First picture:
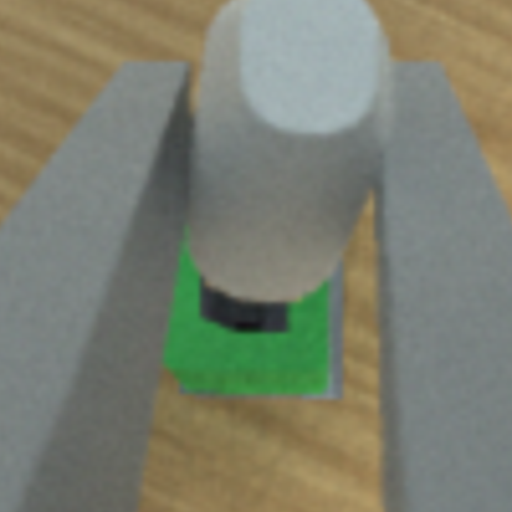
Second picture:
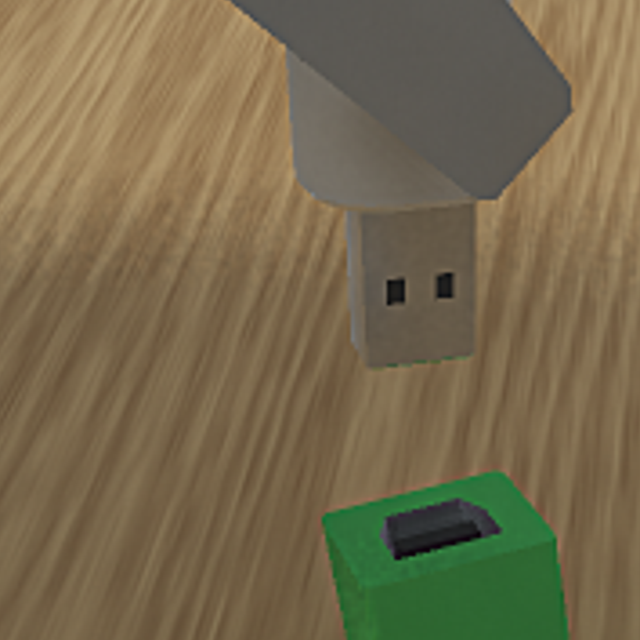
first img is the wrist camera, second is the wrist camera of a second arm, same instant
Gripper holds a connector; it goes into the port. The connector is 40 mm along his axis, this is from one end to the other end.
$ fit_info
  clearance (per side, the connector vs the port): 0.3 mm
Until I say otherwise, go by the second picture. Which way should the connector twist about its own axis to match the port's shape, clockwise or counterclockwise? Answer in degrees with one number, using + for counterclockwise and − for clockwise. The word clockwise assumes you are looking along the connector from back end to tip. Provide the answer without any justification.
0.0

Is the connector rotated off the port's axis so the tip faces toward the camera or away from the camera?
Away

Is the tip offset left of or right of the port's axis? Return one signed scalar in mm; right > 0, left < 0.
0.3

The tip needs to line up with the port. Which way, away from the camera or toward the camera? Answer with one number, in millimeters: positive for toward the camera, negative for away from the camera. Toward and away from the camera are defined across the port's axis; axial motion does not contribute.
-1.4

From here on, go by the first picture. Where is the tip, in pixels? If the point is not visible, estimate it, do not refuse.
[251, 253]

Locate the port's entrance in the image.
[245, 284]

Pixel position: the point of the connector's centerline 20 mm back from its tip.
[275, 169]

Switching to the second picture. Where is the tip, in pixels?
[408, 342]

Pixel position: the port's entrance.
[435, 526]

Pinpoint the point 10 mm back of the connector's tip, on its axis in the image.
[403, 207]

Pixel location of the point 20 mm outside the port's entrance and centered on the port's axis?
[391, 272]

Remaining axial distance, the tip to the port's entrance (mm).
15.2 mm

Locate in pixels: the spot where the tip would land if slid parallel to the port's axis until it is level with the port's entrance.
[441, 533]

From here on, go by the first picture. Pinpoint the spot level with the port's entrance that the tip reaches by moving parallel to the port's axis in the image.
[261, 284]

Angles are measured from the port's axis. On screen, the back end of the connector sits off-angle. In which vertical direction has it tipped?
Up
